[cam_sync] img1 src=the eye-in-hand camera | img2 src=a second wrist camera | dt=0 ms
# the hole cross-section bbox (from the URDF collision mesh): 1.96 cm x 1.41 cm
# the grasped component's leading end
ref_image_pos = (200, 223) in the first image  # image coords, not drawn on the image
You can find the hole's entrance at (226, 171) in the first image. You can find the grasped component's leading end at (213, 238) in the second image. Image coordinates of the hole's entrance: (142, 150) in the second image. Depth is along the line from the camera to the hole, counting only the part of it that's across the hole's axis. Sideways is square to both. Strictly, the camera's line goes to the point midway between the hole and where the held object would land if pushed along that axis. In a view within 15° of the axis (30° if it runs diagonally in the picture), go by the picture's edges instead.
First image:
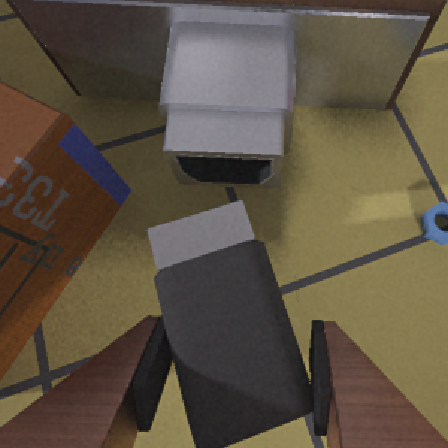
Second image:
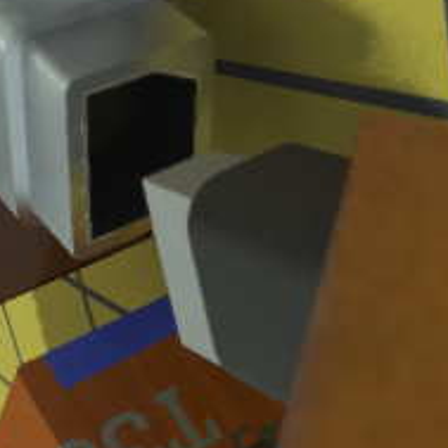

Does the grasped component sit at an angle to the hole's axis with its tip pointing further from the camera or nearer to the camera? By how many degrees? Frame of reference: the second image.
17 degrees further
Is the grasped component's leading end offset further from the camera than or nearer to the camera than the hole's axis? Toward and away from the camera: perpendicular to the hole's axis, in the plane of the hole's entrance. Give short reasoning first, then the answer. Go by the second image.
The second image: tip at (213, 238), hole at (142, 150)
The first image: tip at (200, 223), hole at (226, 171)
Let g be the gap along the axis, d the offset away from the second image's camera, and s the offset downward in the second image
s ≈ 1.8 mm
In the second image it looks 11.8 mm out along the axis: 0.75 g + 0.66 d - 0.01 s = 11.8
In the first image it looks -4.6 mm across the axis (right is positive): -0.74 d - 0.68 s = -4.6
Solving: g = 11.7 mm, d = 4.6 mm
Answer: further
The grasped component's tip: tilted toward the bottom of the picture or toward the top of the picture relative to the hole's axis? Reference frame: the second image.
down
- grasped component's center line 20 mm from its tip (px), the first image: (227, 315)
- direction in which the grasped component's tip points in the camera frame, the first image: [-0.32, -0.90, 0.31]
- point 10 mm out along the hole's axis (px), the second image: (196, 199)
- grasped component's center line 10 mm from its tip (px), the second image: (272, 263)
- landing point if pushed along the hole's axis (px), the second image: (151, 180)
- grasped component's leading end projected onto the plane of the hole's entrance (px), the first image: (206, 172)
